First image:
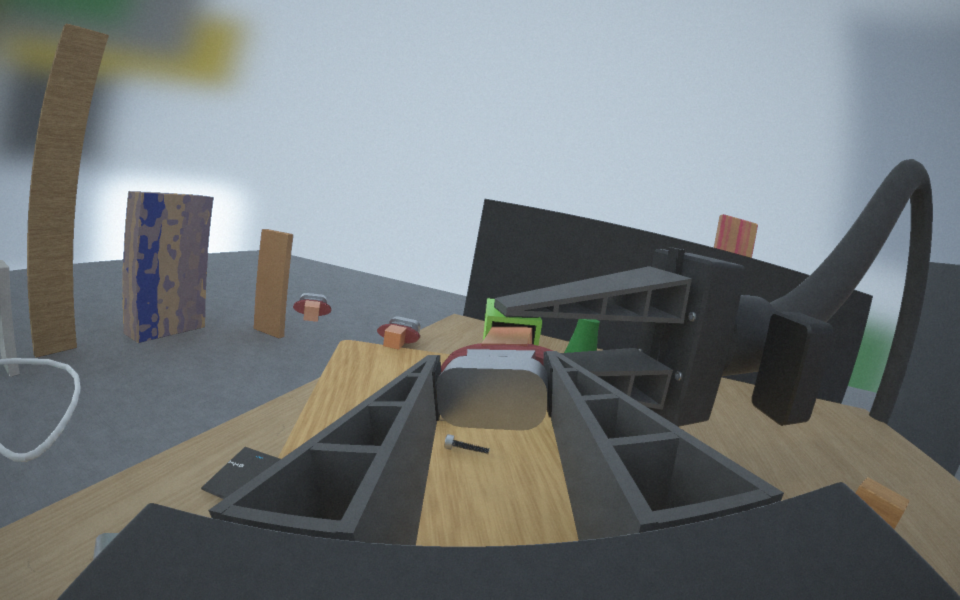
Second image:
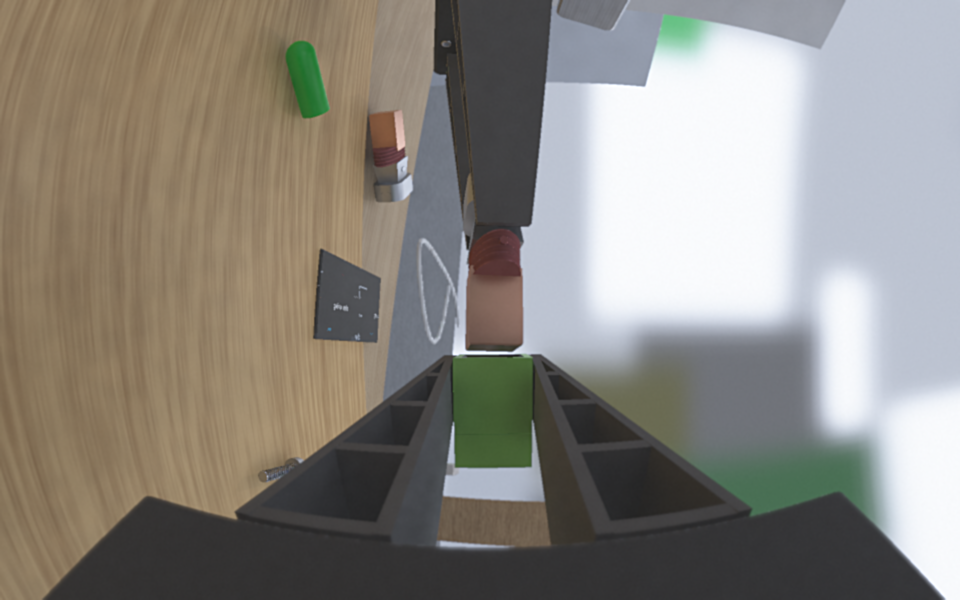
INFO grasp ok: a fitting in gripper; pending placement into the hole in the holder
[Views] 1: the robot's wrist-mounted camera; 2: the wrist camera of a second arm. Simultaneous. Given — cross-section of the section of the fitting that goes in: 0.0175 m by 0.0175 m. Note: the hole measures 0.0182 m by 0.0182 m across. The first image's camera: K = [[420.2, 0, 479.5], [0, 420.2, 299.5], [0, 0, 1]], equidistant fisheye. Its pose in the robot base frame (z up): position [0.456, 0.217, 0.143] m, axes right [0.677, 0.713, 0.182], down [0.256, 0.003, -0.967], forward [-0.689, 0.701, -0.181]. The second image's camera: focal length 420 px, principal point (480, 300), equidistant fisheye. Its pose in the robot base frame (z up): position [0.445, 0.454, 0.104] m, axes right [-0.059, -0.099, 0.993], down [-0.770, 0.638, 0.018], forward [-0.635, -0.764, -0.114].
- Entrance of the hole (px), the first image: (511, 344)
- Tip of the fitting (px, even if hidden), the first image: (512, 346)
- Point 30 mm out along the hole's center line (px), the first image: (516, 369)
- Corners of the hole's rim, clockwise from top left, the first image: (493, 323), (534, 327), (528, 365), (489, 361)
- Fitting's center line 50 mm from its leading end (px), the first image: (494, 389)
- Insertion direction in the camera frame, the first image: [0.02, -0.22, 0.98]
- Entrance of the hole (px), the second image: (492, 355)
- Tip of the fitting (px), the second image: (492, 348)
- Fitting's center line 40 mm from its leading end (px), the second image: (493, 238)
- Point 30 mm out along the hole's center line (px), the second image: (491, 267)
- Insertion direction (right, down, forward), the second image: [0.01, 1.00, -0.08]
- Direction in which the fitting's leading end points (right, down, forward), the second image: [-0.01, 0.97, -0.25]
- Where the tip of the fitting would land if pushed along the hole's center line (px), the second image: (492, 355)
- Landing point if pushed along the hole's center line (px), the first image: (511, 344)
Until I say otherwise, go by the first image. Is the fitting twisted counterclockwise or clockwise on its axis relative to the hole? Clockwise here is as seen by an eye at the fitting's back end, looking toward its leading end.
Counterclockwise
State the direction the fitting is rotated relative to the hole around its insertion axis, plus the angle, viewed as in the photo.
counterclockwise, 8°
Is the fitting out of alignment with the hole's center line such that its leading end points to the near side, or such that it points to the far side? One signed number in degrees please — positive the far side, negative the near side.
4
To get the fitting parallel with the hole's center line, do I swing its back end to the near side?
No
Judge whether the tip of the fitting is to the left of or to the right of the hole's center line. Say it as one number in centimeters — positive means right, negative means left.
0.01
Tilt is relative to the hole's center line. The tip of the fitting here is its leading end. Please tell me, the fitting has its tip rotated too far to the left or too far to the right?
Too far to the right.
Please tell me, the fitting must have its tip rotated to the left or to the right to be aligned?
To the left.
